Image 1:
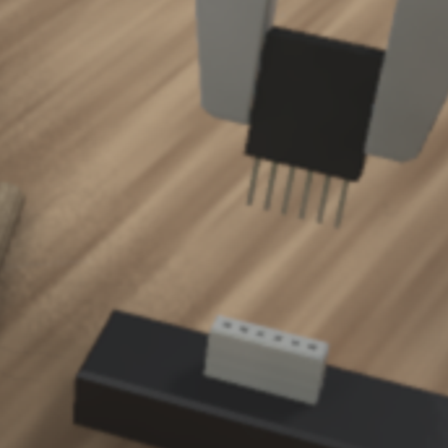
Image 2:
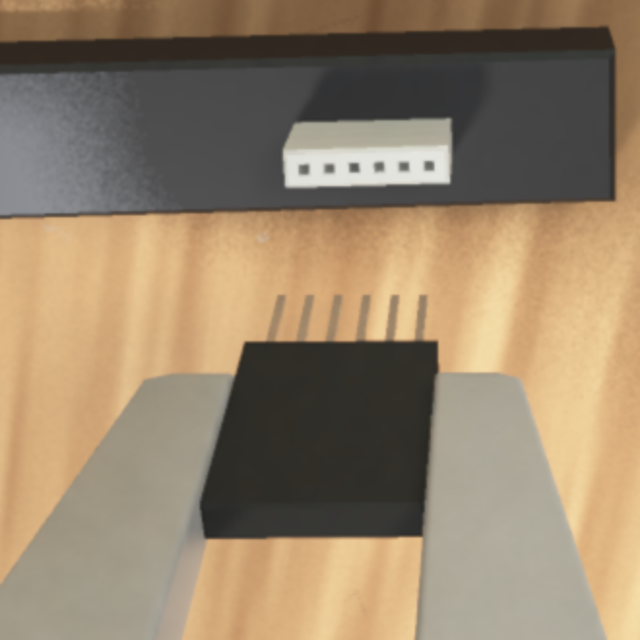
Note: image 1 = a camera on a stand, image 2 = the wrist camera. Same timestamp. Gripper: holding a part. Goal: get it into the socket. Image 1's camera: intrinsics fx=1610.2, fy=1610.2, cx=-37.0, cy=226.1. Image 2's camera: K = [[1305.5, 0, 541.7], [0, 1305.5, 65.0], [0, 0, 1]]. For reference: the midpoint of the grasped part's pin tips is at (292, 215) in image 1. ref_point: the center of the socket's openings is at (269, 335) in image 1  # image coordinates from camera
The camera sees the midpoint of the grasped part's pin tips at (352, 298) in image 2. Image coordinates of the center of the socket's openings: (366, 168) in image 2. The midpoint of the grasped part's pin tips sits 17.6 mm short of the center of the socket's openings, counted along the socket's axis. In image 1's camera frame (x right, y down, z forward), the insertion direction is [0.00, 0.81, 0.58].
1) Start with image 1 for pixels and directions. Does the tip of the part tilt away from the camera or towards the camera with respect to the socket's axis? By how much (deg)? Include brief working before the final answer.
If it were straight, the part would be seen about 56° from end-on
It's seen about 66° from end-on
Its rear end leans 66 - 56 = 10° away from the camera, so its tip points towards the camera
Answer: 10° towards
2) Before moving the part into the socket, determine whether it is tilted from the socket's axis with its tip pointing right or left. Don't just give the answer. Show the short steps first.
Tip at (292, 215)
20 mm back along its center line: (318, 84)
If it were straight, that would be at (310, 94)
The difference has a component of 6.8 px right
At about 7.53 px/mm, that's 6.8 / 7.53 = 0.9 mm
Its rear end leans asin(0.9 / 20) = 3° that way, so its tip points left
Answer: Left
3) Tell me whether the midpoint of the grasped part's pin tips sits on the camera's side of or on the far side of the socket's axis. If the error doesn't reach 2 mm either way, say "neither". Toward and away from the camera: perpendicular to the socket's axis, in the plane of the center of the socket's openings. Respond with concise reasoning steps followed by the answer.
Image 1: tip at (292, 215), socket at (269, 335)
Image 2: tip at (352, 298), socket at (366, 168)
Let g be the gap along the axis, d the offset away from image 1's camera, and s the offset to the right in image 1
s ≈ 0.8 mm
In image 1 it looks 17.3 mm out along the axis: 0.78 g + 0.62 d = 17.3
In image 2 it looks 11.6 mm out along the axis: 0.37 g + 0.83 d + 0.41 s = 11.6
Solving: g = 17.6 mm, d = 5.7 mm
Answer: Far side
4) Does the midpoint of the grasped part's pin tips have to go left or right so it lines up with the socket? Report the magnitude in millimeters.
0.8 mm left
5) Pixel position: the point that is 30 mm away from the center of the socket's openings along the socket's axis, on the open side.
(294, 163)
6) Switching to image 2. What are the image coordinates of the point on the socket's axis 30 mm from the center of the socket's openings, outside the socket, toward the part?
(330, 304)
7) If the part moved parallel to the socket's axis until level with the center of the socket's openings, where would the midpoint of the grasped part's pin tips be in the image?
(370, 219)
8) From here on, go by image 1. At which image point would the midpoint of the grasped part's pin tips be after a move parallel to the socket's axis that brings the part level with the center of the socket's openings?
(278, 312)
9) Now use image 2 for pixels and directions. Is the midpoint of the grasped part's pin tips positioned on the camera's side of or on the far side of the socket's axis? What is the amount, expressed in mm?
5.5 mm to the far side
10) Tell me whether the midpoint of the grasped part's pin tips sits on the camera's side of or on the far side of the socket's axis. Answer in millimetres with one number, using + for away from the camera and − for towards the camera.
5.5
